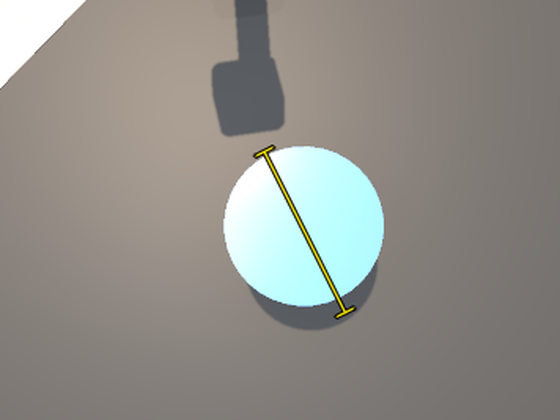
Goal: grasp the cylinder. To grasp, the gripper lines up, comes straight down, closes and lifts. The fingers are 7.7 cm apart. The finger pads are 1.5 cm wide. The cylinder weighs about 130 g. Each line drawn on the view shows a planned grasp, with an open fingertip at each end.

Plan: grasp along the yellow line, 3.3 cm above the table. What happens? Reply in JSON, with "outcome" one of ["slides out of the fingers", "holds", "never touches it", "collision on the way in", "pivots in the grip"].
{"outcome": "holds"}
